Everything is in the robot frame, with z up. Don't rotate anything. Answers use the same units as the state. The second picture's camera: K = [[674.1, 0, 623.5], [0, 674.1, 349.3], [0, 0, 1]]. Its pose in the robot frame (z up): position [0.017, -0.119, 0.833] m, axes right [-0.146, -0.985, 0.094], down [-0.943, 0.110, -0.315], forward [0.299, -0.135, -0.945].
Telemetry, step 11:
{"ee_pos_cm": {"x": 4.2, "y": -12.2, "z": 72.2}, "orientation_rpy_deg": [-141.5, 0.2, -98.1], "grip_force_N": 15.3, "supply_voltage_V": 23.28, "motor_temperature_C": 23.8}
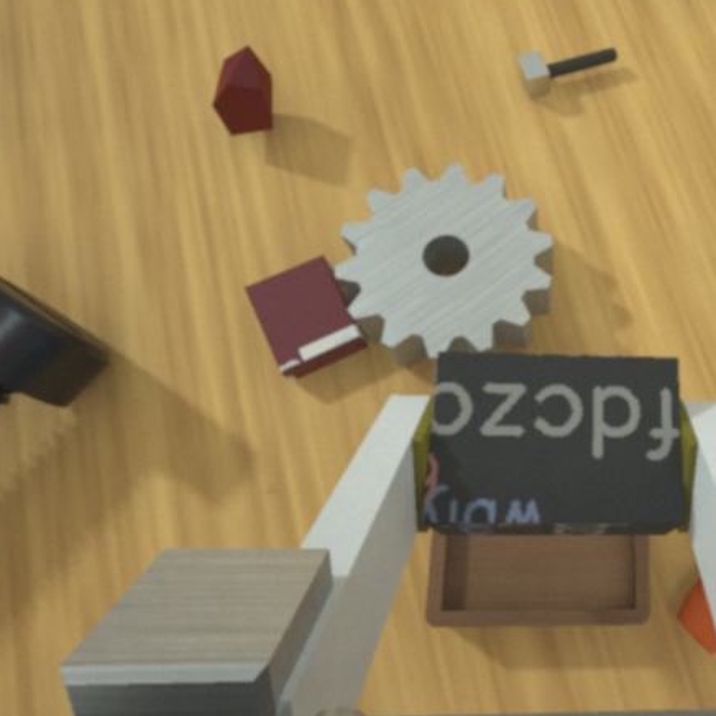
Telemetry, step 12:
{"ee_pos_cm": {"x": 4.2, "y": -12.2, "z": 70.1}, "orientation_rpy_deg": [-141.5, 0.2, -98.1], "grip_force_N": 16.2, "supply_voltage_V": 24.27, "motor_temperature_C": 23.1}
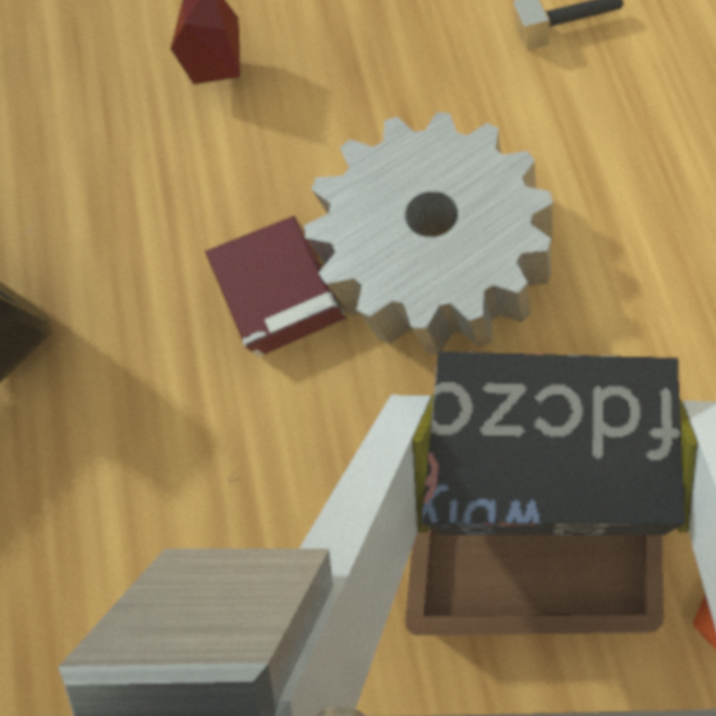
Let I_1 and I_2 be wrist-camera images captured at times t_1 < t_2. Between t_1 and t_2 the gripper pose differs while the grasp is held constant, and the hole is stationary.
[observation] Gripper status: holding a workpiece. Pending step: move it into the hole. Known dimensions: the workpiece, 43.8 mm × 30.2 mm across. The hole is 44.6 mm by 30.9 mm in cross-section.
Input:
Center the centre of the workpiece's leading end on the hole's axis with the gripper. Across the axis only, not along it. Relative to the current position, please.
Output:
{"x": -1.4, "y": 0.5, "z": 0.0}
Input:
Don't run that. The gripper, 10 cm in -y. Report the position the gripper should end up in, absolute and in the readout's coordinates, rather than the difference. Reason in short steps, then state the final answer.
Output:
Now at {"x": 4.2, "y": -12.2, "z": 70.1}
Move by {"x": 0.0, "y": -10.0, "z": 0.0}
x: 4.2 + 0.0 = 4.2
y: -12.2 - 10.0 = -22.2
z: 70.1 + 0.0 = 70.1
Answer: {"x": 4.2, "y": -22.2, "z": 70.1}
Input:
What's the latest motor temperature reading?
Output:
23.1 C
